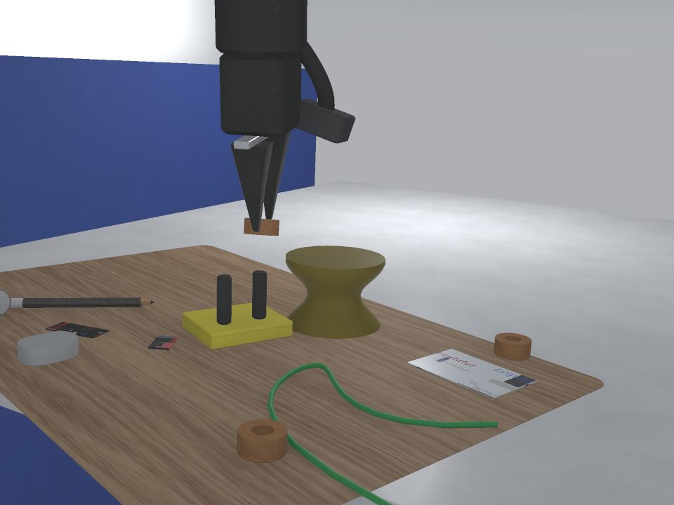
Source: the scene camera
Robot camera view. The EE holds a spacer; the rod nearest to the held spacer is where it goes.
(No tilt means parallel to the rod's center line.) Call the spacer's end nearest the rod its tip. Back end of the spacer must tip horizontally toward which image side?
Left
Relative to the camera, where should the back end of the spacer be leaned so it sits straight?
Toward the camera
